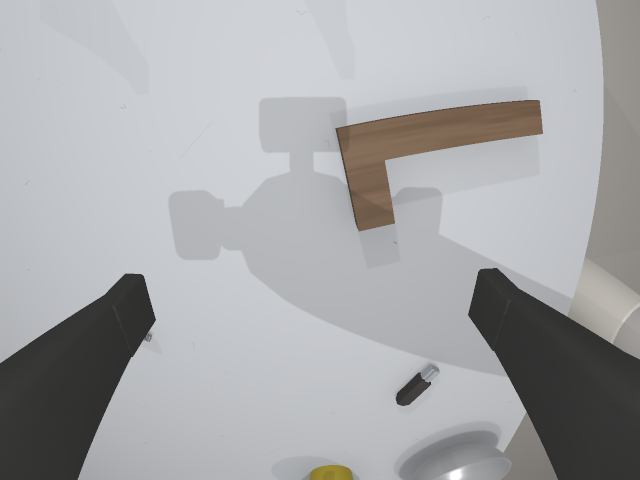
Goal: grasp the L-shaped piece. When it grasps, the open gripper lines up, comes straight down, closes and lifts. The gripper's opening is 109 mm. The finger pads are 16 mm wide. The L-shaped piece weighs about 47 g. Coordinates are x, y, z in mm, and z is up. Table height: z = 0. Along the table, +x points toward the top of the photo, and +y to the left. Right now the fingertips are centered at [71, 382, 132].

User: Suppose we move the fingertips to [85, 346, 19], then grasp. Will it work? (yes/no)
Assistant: no

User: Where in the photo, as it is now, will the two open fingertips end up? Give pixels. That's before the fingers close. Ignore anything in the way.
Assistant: [280, 182] and [447, 184]

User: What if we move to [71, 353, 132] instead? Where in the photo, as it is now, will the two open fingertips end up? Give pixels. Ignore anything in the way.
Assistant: [229, 300] and [534, 287]
